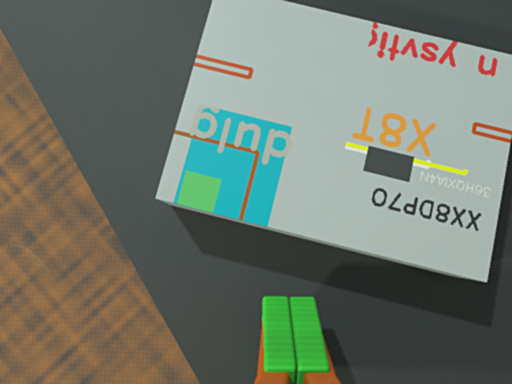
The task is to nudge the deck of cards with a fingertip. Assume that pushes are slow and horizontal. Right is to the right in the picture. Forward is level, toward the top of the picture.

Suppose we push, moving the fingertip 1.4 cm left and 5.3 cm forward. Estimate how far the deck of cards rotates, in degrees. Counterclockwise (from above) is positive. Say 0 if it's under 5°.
-32

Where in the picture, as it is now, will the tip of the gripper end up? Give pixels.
(237, 151)

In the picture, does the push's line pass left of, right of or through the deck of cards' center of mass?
Left of it
